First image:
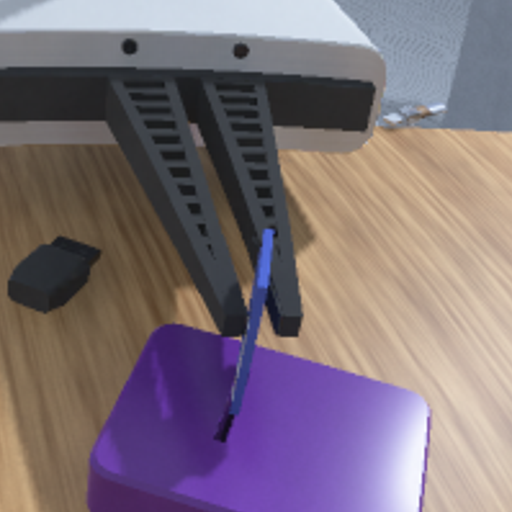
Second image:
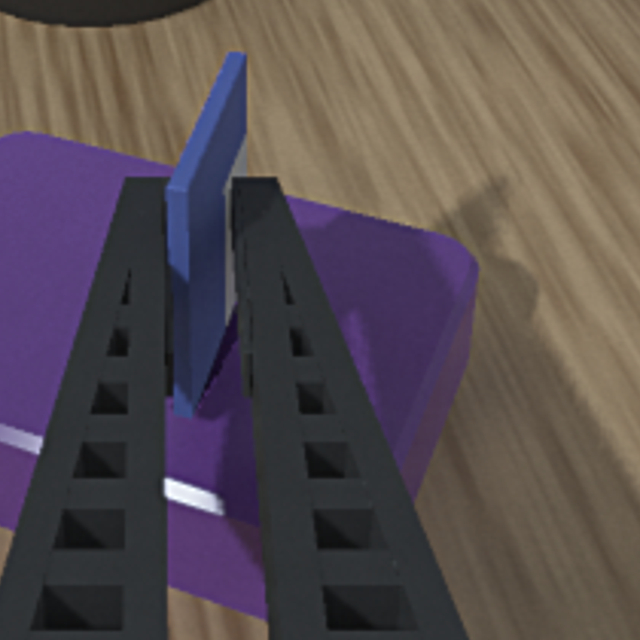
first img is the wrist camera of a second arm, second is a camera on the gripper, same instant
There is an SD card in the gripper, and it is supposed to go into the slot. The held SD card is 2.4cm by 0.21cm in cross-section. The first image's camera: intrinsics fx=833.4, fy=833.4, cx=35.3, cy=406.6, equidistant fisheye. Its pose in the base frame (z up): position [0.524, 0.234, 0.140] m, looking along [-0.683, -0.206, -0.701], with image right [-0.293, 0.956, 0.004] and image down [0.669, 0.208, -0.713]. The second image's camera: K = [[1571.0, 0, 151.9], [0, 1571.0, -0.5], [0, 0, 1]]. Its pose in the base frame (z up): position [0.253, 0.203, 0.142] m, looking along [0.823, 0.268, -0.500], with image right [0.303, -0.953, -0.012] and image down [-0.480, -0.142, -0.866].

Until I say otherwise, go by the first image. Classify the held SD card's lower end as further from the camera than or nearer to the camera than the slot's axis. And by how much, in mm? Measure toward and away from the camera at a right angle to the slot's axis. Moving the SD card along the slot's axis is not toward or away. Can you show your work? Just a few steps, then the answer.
The first image: lower end at (239, 380), slot at (233, 403)
The second image: lower end at (212, 340), slot at (223, 340)
Let g be the gap along the axis, d the offset away from the first image's camera, and s the offset to the right in the first image
s ≈ 0.2 mm
In the first image it looks 5.2 mm out along the axis: 0.74 g + 0.68 d = 5.2
In the second image it looks 0.0 mm out along the axis: 0.74 g - 0.64 d + 0.19 s = 0.0
Solving: g = 3.4 mm, d = 4.0 mm
Final answer: 4.0 mm further

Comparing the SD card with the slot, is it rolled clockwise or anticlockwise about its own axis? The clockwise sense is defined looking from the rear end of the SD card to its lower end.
anticlockwise

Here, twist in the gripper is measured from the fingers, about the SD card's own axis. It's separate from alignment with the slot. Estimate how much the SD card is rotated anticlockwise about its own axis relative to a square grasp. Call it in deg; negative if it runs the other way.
-17

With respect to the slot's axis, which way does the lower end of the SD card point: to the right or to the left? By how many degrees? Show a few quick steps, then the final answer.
Lower end at (239, 380)
30 mm back along its center line: (264, 264)
If it were straight, that would be at (263, 269)
The difference has a component of 0.1 px to the left
At about 5.0 px/mm, that's 0.1 / 5.0 = 0.0 mm
Its rear end leans asin(0.0 / 30) = 0° that way
Final answer: 0°

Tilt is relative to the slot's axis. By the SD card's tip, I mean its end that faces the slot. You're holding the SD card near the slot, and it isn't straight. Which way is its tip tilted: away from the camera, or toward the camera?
toward

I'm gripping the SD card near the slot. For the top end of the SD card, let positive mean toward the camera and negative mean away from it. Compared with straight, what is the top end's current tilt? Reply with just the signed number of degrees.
-3

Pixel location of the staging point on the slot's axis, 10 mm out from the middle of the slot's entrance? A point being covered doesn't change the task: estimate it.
(240, 369)

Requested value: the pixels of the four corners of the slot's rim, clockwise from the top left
(240, 368), (250, 370), (225, 441), (214, 438)

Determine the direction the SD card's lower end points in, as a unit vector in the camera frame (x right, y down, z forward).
[-0.02, 0.75, 0.66]

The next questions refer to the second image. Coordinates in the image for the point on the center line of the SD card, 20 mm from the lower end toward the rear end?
(210, 205)

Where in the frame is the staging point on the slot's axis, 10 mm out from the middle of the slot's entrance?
(224, 274)

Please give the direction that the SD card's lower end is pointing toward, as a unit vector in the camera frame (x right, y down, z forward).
[0.03, 0.84, 0.54]

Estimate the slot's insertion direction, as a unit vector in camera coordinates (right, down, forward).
[0.01, 0.87, 0.50]

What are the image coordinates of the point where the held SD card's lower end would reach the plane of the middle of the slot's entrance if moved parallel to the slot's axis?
(211, 362)

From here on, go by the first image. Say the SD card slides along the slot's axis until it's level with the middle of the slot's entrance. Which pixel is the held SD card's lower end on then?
(236, 391)
